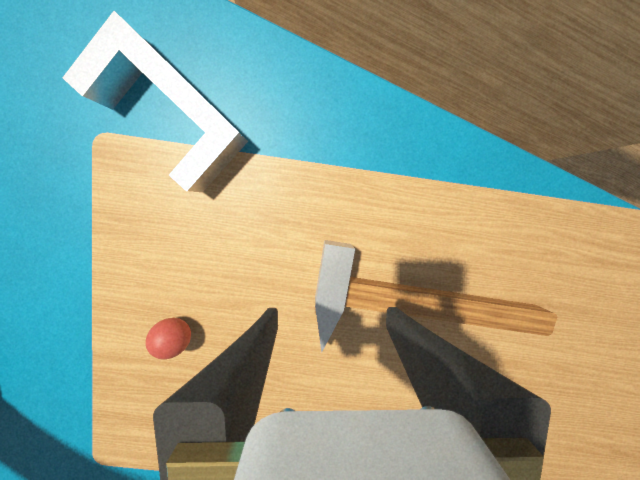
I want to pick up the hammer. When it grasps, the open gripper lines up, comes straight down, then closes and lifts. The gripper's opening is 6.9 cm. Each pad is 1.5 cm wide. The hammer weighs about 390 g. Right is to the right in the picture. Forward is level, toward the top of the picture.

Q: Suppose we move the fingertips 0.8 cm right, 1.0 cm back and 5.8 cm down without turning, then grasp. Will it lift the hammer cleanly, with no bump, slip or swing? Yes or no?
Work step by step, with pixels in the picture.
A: Open fingertips: (297, 298) and (375, 297)
Their height above the table: 1.3 cm
Way in: a finger hits the hammer at (376, 305).
Answer: No
